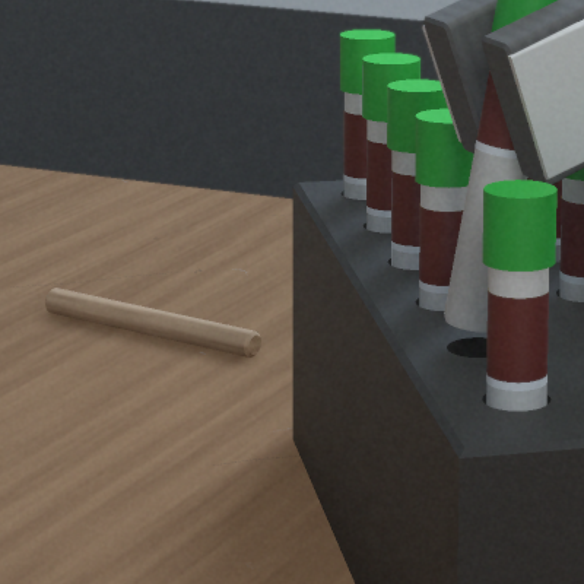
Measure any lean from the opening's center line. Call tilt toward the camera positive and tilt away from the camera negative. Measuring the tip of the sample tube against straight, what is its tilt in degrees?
+3.1°
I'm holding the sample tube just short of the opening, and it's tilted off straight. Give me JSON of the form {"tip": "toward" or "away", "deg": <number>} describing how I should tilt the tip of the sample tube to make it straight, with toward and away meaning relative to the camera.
{"tip": "away", "deg": 3.1}
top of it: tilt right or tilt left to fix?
left
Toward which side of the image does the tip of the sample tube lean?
Left
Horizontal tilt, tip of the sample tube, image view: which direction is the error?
Left
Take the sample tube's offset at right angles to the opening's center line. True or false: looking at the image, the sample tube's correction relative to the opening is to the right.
True
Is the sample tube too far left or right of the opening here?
left
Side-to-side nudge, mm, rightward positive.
1 mm
